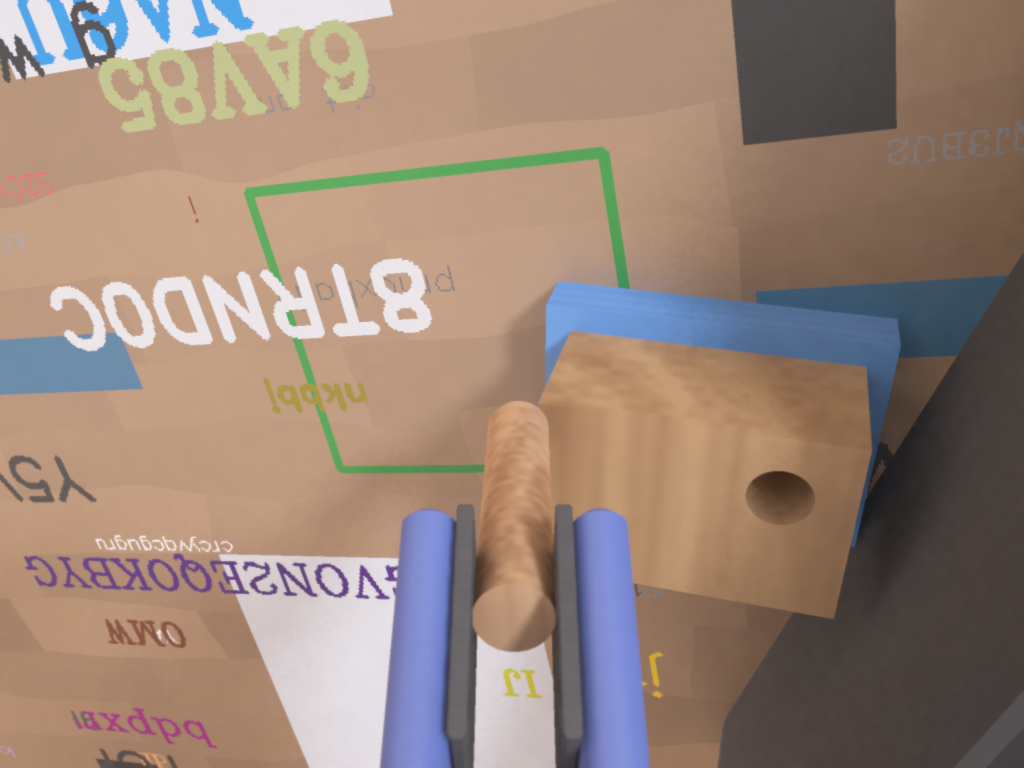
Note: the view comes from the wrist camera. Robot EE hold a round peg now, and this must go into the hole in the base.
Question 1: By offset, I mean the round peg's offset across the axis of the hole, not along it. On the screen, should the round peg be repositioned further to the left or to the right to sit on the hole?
It should be repositioned further to the right.

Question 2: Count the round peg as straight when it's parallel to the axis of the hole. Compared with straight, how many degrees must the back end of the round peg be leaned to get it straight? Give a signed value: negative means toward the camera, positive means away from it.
+10°

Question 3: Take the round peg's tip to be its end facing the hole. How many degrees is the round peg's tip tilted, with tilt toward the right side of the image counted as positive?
-13°

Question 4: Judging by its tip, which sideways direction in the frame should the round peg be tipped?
Right

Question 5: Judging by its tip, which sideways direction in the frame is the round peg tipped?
Left

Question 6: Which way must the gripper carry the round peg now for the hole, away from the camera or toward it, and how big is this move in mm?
Away from the camera, 2.0 mm.

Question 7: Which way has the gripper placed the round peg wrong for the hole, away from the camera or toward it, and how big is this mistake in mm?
Toward the camera, 2.0 mm.

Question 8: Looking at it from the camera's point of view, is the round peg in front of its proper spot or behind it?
front
